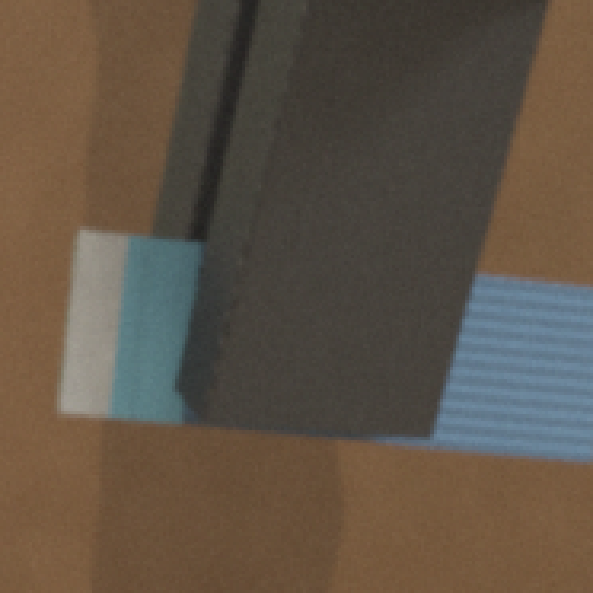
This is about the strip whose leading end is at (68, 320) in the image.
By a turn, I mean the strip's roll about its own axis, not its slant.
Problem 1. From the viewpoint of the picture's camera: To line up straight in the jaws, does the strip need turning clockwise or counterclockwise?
clockwise
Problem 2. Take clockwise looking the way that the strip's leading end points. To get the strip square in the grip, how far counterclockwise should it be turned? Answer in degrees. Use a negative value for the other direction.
19
